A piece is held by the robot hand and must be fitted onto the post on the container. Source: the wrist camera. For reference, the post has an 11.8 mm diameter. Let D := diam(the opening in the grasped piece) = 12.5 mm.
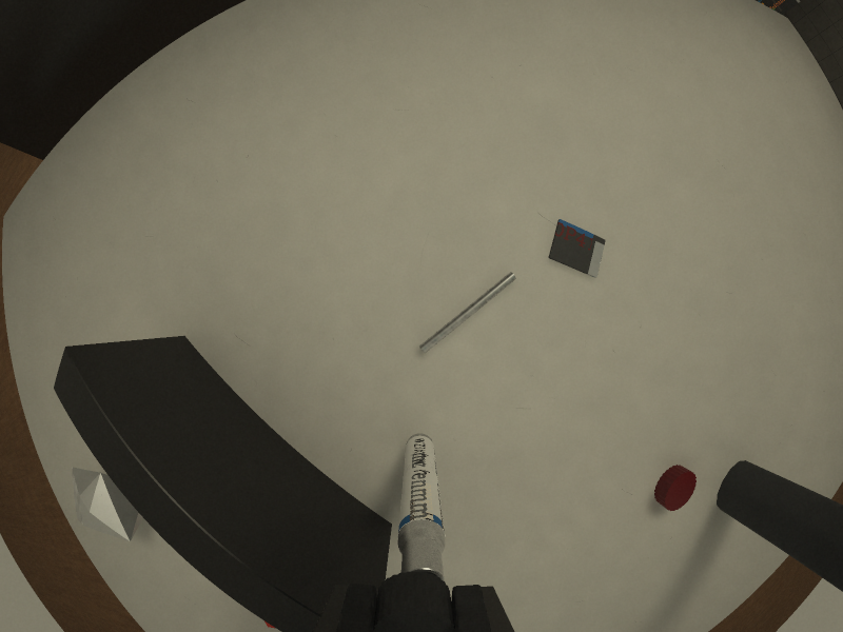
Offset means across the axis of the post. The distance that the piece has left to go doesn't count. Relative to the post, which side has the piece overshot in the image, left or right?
Left

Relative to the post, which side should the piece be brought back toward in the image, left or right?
Right

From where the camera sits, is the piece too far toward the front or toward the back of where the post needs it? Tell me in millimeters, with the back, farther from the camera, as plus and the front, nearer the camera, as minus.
-1.7 mm

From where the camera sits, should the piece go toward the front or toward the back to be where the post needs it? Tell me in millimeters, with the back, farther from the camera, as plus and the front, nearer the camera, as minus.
+1.7 mm
